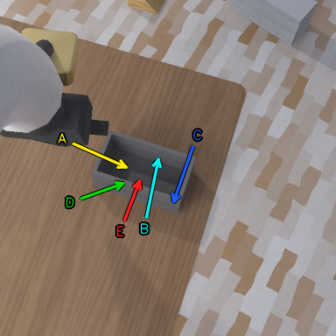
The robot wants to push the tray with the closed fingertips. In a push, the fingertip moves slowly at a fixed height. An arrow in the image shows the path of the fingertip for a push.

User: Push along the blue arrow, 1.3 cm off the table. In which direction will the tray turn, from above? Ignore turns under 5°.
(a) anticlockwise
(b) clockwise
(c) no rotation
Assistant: b
